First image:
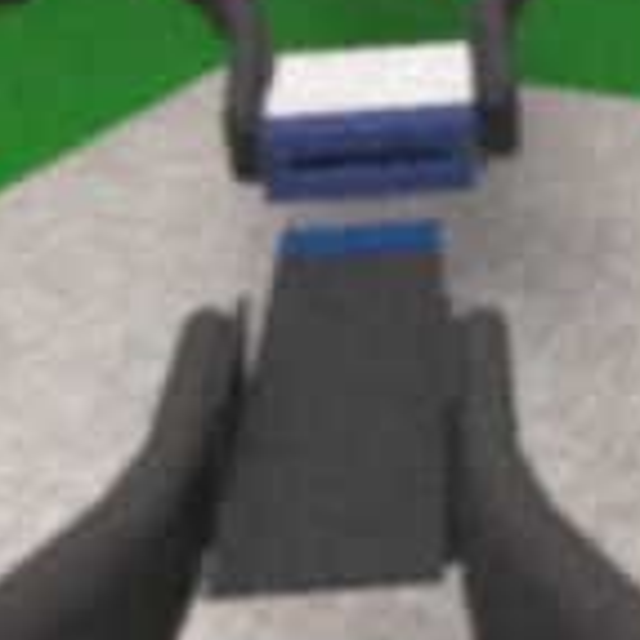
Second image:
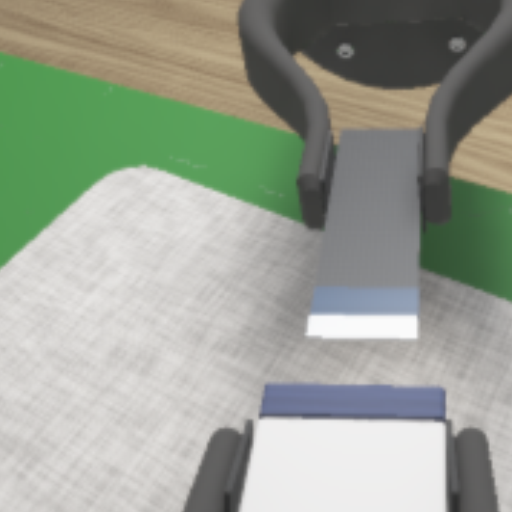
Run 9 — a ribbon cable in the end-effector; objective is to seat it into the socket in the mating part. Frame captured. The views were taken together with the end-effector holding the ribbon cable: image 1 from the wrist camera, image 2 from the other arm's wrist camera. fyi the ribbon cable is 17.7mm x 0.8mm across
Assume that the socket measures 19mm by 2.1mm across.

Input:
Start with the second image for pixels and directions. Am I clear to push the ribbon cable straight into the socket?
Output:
Yes. It's lined up and straight, so guide it straight in.

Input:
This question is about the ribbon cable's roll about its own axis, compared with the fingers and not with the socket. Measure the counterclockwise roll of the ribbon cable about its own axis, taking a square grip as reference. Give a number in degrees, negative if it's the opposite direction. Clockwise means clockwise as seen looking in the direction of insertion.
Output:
4.1
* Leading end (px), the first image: [363, 208]
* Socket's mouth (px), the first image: [368, 161]
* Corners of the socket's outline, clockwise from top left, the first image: [289, 159], [445, 147], [446, 164], [290, 176]
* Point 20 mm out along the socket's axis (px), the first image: [359, 250]
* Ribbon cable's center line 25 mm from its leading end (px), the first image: [349, 344]
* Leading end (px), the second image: [361, 338]
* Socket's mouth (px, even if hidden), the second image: [355, 405]
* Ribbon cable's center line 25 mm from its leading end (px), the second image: [372, 225]
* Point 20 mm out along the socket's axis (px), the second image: [365, 296]
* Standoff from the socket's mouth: 11.4 mm
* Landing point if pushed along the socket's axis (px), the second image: [355, 404]
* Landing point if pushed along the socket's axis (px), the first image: [368, 161]

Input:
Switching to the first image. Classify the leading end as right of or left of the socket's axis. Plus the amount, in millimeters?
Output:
0.0 mm

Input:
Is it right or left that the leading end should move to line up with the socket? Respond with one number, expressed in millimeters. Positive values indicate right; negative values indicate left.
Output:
0.0
